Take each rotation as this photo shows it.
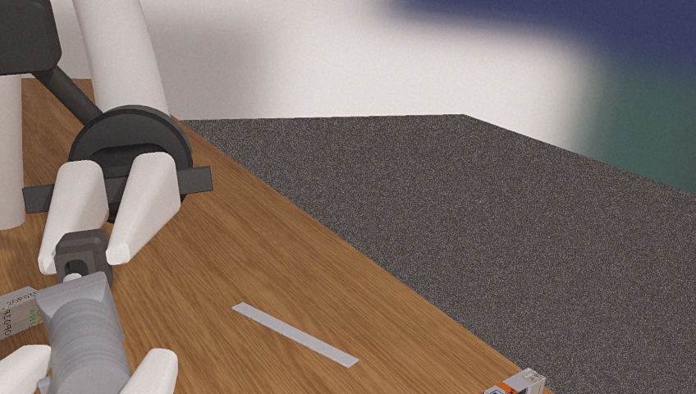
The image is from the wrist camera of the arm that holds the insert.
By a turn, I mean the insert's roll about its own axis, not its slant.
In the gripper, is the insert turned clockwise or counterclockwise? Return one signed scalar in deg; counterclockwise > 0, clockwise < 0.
11
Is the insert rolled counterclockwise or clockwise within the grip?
counterclockwise
